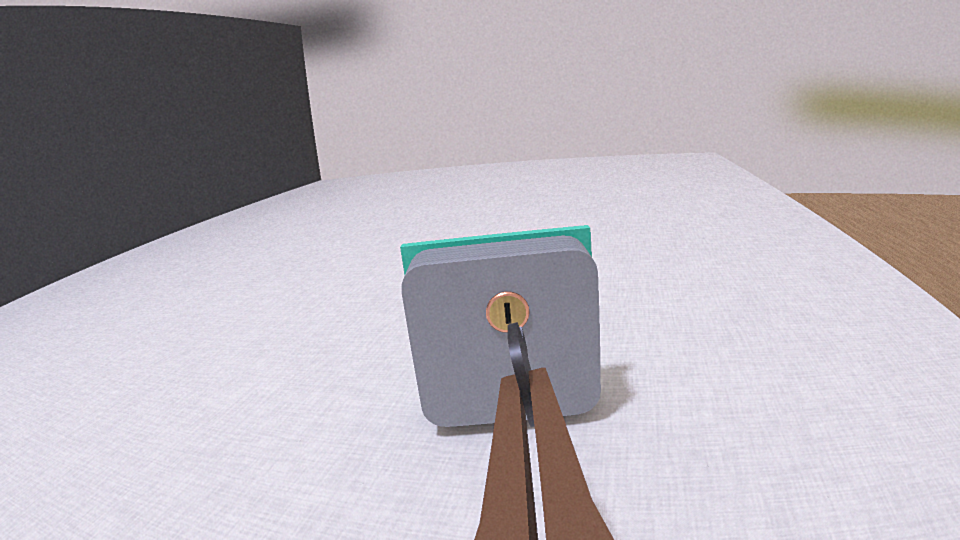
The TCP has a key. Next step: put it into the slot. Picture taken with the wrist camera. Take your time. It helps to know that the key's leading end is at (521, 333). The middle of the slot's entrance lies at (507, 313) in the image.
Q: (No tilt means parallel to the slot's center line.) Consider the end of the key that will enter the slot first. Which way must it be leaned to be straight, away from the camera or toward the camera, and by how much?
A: Toward the camera, 5.5°
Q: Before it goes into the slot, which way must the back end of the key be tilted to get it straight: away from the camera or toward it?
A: The back end must be tilted 5.5° away from the camera.
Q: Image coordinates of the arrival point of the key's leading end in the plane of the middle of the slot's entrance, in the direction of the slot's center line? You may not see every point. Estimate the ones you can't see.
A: (516, 306)
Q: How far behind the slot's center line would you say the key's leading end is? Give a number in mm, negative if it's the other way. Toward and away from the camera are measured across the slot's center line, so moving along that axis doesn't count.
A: -2
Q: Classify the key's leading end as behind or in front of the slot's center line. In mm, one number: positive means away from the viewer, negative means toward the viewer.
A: -2
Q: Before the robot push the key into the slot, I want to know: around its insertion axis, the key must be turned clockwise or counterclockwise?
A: Clockwise
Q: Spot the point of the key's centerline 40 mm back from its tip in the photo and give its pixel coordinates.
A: (524, 379)
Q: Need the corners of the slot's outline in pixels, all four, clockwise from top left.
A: (503, 302), (509, 302), (511, 323), (505, 324)
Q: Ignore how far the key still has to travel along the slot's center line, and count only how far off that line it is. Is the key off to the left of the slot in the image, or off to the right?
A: It's off to the right.
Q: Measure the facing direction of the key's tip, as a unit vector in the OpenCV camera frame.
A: [0.06, -0.22, 0.97]
